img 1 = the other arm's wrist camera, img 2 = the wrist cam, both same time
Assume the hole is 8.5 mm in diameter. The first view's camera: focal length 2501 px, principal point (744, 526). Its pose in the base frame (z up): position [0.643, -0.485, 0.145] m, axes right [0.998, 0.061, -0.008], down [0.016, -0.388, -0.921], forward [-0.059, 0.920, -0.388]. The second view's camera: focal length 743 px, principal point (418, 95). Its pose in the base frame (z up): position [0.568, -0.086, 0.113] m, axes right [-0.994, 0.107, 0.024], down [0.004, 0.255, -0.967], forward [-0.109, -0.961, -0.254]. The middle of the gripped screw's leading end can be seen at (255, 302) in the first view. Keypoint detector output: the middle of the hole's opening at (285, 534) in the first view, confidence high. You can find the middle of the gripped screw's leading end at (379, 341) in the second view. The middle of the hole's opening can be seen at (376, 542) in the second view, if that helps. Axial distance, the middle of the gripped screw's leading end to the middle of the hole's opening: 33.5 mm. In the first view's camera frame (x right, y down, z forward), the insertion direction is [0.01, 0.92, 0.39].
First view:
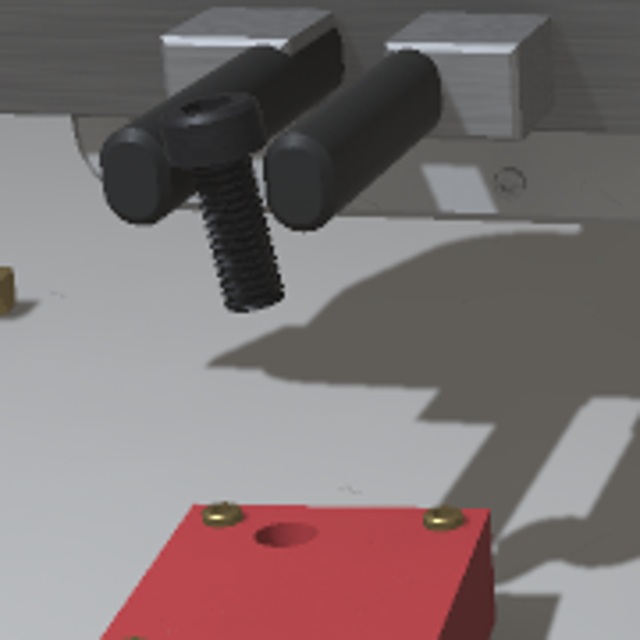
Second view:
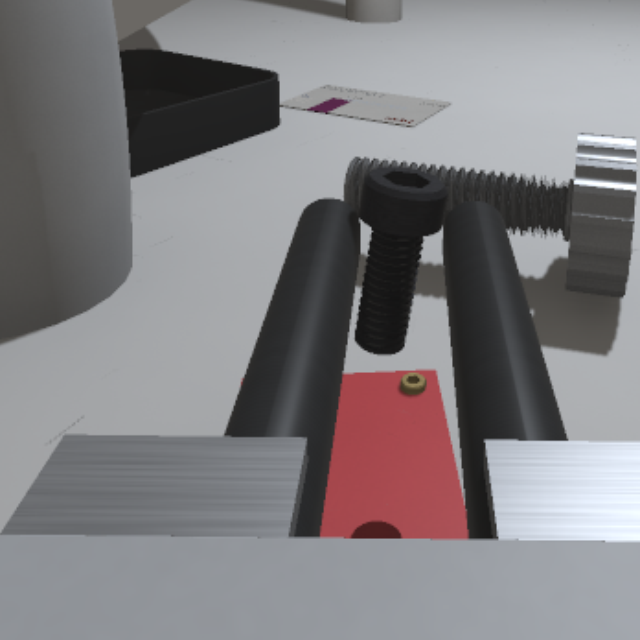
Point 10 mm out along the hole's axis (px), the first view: (279, 464)
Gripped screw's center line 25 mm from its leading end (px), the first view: (208, 111)
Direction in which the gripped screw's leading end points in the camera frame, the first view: [0.15, 0.90, 0.41]
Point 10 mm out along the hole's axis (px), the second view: (376, 489)
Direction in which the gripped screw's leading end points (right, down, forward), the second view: [-0.16, 0.97, 0.20]
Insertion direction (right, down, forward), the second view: [-0.02, 0.97, 0.25]
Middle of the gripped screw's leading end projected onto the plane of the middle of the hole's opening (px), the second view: (377, 524)
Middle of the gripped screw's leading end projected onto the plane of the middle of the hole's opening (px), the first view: (276, 544)
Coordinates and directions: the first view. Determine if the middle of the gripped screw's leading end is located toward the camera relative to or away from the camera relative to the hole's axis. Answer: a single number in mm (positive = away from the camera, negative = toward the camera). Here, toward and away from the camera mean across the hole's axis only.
-3.2
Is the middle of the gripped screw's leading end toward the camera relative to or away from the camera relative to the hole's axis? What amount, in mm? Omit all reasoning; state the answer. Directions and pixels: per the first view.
Toward, 3.2 mm
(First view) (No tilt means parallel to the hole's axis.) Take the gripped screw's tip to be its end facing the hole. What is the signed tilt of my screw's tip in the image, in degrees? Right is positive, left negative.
9°
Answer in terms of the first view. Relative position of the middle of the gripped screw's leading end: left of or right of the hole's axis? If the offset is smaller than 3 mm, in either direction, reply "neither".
neither
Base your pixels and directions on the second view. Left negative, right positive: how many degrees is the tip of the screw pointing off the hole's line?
-8°
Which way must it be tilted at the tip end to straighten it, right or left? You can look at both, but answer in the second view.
right
